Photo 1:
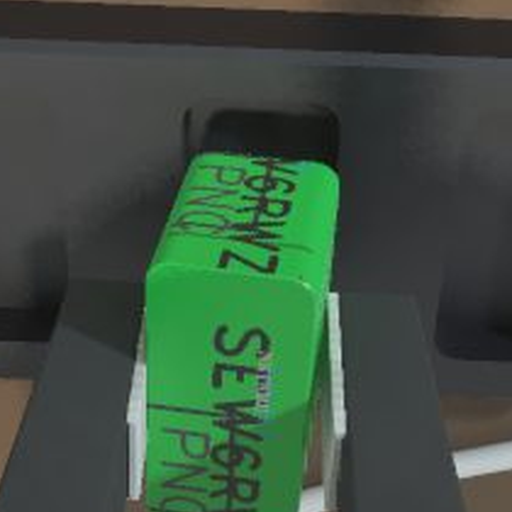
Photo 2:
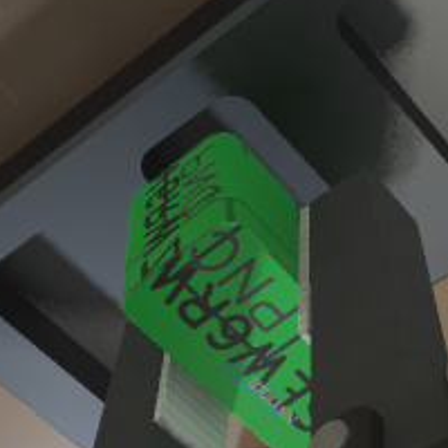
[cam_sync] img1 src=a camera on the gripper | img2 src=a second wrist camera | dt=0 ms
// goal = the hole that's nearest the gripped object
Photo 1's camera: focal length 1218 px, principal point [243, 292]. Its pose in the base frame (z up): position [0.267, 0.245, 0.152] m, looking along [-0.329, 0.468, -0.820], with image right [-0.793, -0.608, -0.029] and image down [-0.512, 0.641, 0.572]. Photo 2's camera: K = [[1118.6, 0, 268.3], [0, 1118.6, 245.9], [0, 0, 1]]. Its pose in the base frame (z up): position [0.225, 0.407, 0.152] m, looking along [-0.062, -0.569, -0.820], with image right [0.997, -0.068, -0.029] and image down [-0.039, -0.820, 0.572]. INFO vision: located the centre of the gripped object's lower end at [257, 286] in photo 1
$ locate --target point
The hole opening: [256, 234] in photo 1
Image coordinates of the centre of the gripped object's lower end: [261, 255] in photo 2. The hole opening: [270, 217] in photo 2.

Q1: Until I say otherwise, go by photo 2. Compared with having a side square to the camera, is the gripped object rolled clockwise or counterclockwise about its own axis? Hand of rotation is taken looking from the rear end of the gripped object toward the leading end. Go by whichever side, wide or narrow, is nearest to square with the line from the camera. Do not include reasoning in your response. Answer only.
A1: counterclockwise

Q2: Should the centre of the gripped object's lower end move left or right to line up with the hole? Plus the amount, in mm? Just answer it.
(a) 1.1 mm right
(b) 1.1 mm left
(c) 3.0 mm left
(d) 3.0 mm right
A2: a

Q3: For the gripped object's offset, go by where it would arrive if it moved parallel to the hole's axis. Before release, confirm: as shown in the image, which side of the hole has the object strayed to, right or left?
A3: Left

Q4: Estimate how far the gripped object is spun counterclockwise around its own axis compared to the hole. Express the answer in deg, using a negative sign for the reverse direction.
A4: -1

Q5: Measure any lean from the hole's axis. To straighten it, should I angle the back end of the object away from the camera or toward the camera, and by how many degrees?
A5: Away from the camera, 5 degrees

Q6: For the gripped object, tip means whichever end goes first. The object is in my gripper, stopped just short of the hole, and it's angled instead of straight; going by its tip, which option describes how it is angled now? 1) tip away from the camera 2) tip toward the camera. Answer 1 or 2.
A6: 1

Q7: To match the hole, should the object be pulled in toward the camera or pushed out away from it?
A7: Pushed out

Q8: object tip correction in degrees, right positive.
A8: 5

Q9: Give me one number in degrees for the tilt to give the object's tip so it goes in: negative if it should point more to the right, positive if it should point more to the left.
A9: -5°

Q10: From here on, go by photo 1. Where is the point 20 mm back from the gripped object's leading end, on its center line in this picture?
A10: [232, 384]

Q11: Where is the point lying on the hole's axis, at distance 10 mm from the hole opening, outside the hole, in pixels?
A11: [255, 276]

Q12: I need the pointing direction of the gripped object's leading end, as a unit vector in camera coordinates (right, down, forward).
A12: [0.15, -0.56, 0.81]

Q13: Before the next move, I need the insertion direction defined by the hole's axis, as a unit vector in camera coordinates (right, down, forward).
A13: [0.03, -0.57, 0.82]

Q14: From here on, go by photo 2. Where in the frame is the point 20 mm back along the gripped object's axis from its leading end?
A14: [270, 336]

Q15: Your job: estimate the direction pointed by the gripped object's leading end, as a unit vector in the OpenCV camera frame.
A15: [-0.07, -0.50, 0.86]

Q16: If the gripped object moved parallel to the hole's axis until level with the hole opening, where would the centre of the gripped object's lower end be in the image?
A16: [263, 213]

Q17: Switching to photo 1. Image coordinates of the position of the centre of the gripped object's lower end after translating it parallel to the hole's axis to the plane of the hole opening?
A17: [259, 241]
